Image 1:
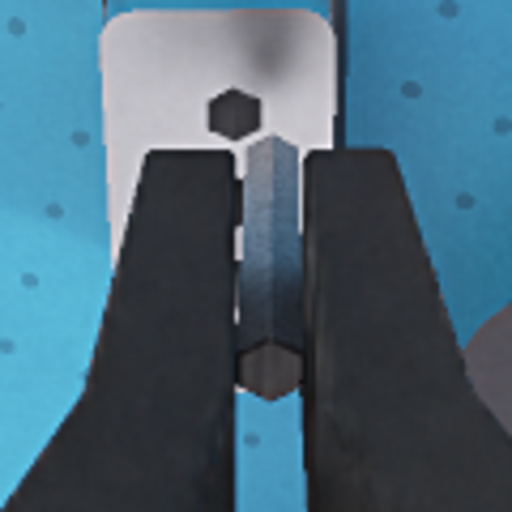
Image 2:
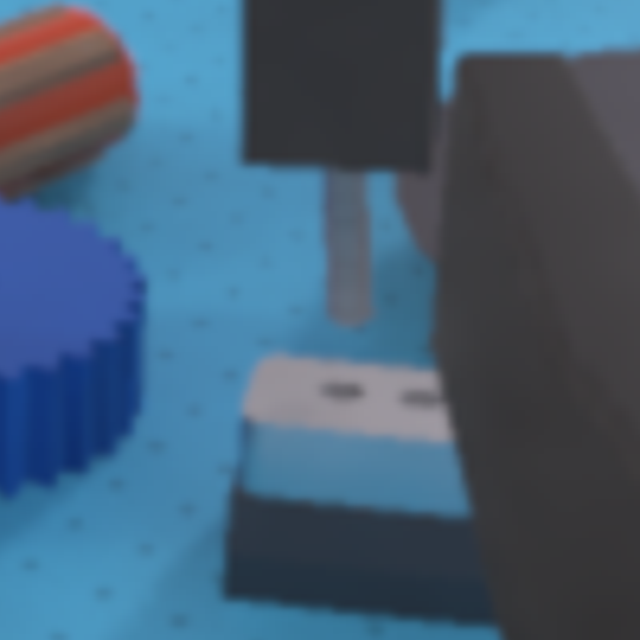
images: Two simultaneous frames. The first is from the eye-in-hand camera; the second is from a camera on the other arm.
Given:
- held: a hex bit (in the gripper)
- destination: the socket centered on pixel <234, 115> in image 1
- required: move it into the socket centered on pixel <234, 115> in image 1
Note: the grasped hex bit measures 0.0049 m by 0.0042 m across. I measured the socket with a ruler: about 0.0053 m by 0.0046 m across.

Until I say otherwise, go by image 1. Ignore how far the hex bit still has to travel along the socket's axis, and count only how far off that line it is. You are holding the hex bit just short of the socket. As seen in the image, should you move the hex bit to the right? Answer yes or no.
No
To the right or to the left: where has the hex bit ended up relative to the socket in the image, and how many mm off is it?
To the right, 3.0 mm
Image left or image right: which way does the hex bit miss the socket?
Image right
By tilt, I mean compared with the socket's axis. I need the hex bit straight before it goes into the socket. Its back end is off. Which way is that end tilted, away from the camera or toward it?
Toward the camera.
